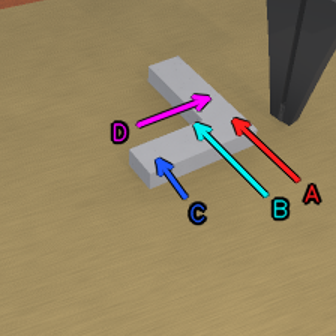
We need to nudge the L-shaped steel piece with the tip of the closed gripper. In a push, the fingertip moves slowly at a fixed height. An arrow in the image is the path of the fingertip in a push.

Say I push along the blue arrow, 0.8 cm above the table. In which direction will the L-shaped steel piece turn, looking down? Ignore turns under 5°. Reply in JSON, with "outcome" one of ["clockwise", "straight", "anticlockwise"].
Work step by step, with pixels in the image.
The push goes from [184, 196] to [158, 160].
In the image, it goes mostly up.
The center of mass is at [191, 121].
The push's line passes left of the center of mass.
Pushing up, left of the center of mass, turns it clockwise.
Answer: {"outcome": "clockwise"}
